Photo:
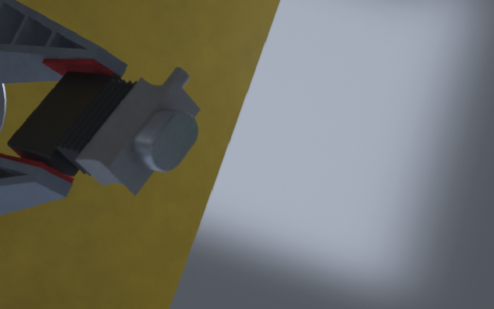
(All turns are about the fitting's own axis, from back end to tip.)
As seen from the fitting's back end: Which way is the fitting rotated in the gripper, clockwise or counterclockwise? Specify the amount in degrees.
Counterclockwise, 14 deg
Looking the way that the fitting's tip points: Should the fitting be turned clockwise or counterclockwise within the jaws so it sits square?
Clockwise
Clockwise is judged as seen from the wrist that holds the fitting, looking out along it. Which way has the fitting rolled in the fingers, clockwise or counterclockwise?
Counterclockwise
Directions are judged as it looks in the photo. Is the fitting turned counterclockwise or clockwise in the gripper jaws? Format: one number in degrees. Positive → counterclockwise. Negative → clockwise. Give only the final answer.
-14
